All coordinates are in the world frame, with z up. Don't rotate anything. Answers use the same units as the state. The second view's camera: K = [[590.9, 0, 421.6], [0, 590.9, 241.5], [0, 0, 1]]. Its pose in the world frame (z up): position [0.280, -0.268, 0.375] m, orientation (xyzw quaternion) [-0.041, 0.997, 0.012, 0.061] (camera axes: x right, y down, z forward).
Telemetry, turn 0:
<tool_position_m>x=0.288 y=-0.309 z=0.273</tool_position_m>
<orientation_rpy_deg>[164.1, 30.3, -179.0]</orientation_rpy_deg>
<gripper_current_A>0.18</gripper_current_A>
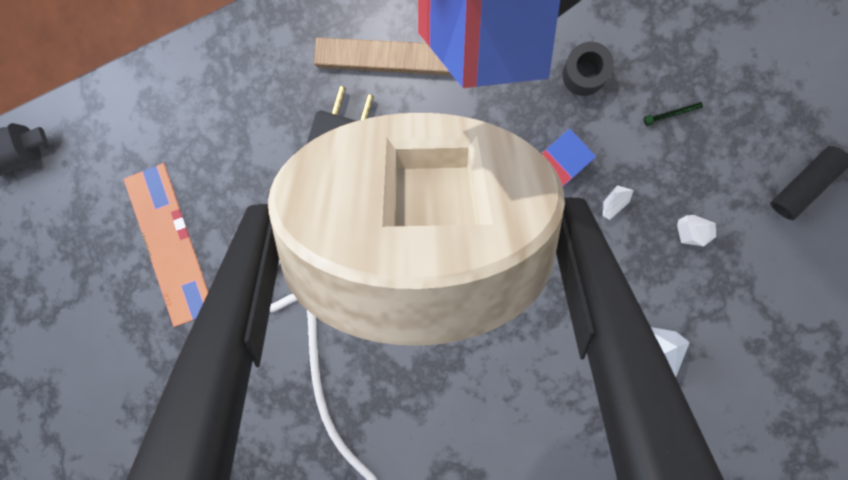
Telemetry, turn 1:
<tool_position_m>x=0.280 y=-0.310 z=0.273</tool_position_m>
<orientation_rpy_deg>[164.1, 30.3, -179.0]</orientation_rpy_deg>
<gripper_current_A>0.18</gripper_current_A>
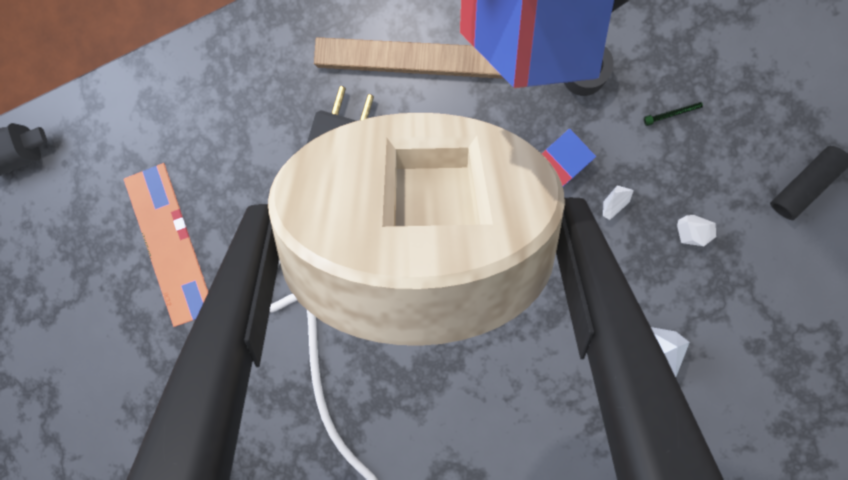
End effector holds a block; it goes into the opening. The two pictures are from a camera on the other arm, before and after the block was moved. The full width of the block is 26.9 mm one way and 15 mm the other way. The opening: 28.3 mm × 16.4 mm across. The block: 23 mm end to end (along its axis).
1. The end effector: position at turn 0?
x=0.288 y=-0.309 z=0.273
